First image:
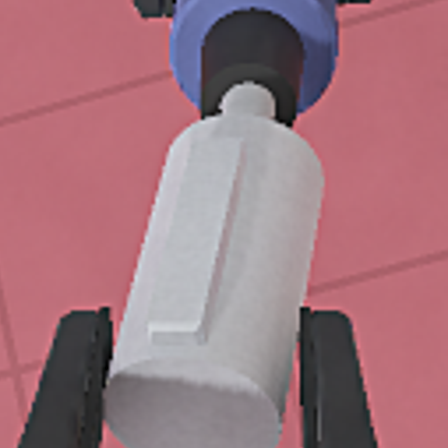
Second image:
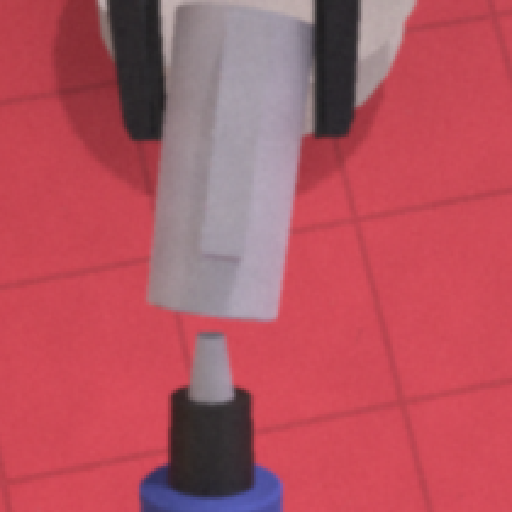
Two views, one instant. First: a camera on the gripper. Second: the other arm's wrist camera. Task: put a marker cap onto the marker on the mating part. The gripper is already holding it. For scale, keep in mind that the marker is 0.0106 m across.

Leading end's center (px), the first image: (245,174)
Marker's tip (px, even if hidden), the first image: (245,145)
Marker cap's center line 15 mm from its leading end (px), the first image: (219,288)
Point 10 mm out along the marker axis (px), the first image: (240,204)
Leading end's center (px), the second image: (211,311)
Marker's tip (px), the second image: (210,334)
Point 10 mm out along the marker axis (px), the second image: (210,243)
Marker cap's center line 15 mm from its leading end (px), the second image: (228,170)
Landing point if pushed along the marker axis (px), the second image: (211,330)
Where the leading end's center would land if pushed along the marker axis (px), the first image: (246,162)
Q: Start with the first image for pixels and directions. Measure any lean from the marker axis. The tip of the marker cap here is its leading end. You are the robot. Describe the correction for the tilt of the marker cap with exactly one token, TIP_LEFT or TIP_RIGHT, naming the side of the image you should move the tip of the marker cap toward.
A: TIP_LEFT
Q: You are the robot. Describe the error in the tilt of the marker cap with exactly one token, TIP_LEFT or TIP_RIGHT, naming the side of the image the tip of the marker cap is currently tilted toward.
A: TIP_RIGHT
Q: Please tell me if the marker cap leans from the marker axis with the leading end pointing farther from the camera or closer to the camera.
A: Closer
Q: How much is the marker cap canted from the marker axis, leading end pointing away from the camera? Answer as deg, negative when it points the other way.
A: -10
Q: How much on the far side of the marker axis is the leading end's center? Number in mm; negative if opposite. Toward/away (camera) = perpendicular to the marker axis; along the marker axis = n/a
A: 1.8
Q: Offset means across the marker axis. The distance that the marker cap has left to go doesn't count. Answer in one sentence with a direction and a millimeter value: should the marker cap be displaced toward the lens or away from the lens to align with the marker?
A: It should be displaced 1.8 mm toward the lens.
